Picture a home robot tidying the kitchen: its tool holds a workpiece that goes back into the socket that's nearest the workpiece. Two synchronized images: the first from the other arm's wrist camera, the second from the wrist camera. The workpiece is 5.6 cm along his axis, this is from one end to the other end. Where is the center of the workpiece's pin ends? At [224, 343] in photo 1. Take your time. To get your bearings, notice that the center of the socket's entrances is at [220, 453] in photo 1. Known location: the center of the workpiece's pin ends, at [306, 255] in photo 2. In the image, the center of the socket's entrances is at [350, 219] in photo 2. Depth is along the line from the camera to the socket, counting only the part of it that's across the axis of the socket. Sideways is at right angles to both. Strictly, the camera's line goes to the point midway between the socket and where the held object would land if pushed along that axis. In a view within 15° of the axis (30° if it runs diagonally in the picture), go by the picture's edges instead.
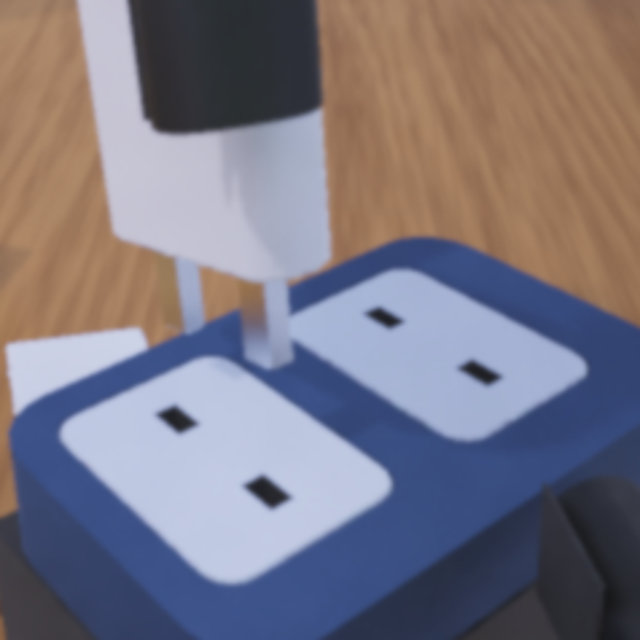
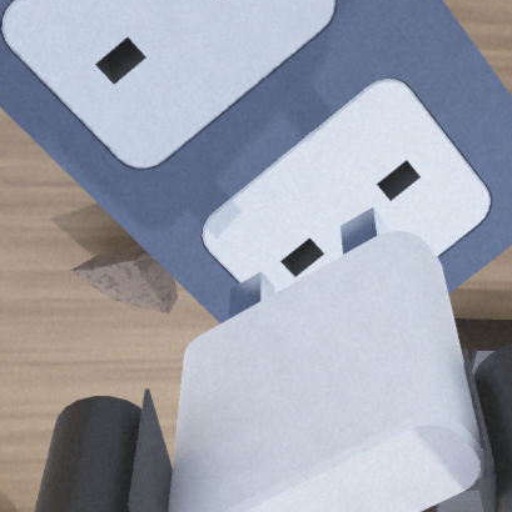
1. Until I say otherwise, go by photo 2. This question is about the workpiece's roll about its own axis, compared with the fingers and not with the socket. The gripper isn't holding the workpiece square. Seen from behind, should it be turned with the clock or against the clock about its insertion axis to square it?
It should be turned with the clock.
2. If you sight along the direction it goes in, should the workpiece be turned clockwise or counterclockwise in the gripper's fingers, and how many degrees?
Clockwise, 26 degrees
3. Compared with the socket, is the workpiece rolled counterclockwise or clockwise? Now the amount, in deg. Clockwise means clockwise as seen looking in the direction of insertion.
clockwise, 2 deg
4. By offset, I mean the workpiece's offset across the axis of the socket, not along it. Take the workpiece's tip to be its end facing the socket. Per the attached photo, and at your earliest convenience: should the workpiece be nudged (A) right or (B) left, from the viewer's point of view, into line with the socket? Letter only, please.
A
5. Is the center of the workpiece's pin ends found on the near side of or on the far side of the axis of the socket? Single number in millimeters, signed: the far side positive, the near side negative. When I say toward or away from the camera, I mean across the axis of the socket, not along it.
-5.9
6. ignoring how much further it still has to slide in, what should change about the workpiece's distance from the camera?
make it farther
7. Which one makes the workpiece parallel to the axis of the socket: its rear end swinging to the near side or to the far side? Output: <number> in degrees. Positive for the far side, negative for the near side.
-1
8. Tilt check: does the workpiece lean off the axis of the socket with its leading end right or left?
right
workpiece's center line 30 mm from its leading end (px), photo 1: [203, 156]
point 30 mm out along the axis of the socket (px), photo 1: [225, 291]
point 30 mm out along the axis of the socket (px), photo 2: [402, 301]
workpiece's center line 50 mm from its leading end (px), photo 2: [317, 479]
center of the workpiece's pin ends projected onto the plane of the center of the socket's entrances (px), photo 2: [289, 221]
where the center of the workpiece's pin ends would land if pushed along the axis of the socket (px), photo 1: [222, 409]
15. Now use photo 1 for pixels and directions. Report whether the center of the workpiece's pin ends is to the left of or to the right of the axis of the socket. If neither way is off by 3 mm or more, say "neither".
neither
